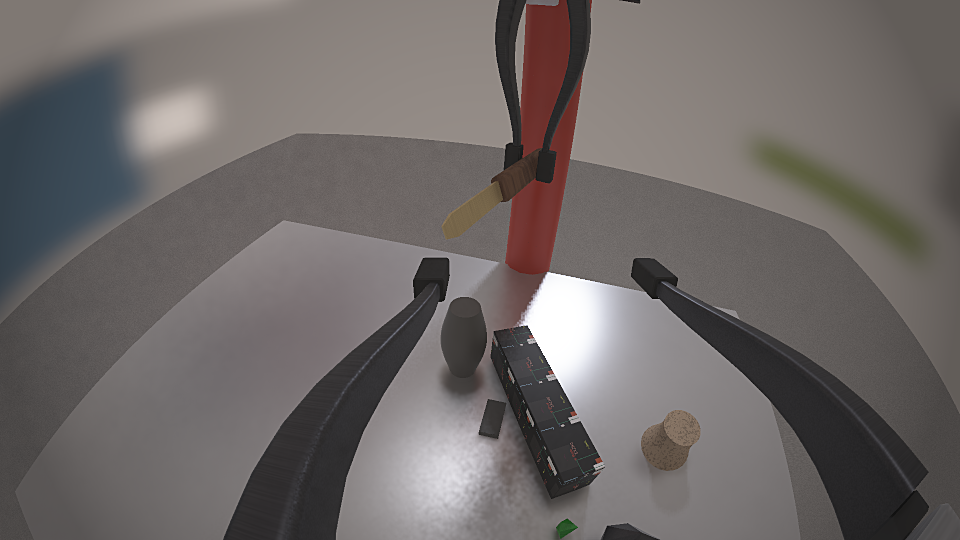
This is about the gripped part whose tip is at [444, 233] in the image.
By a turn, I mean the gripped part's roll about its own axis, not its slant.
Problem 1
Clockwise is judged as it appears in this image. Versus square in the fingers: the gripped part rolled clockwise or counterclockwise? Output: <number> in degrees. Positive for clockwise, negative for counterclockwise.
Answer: -21.2
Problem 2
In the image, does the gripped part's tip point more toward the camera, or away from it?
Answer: toward
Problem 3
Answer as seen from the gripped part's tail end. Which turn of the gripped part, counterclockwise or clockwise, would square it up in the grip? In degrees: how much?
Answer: counterclockwise, 21.2 deg
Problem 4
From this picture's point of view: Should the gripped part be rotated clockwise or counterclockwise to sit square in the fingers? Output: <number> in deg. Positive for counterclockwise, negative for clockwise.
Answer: -21.2
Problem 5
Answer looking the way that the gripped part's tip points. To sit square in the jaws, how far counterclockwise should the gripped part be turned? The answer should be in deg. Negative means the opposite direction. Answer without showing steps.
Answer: 21.2
